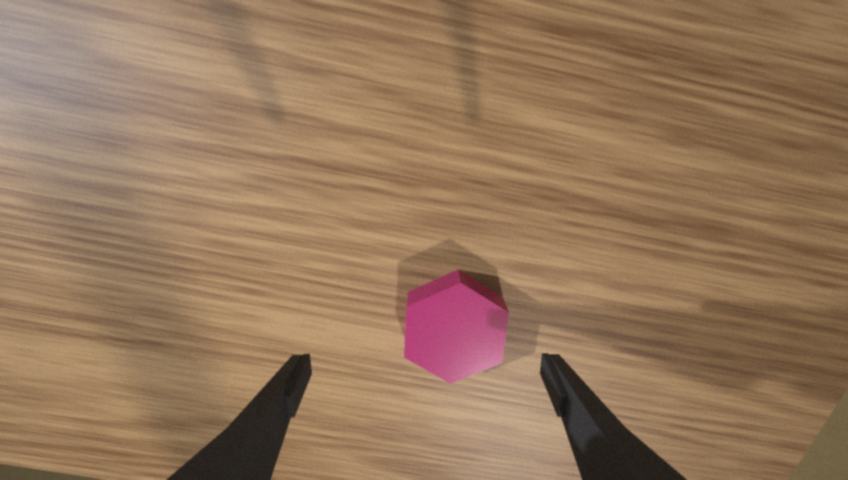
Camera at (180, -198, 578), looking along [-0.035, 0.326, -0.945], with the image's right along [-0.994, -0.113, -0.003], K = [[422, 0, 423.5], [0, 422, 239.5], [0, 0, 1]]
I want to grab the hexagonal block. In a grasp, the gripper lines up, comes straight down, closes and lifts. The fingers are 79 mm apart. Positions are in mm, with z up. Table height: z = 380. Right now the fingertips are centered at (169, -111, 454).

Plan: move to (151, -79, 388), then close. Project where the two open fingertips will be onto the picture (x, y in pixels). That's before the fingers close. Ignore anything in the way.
(376, 341) and (528, 341)

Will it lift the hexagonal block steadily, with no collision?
Yes.
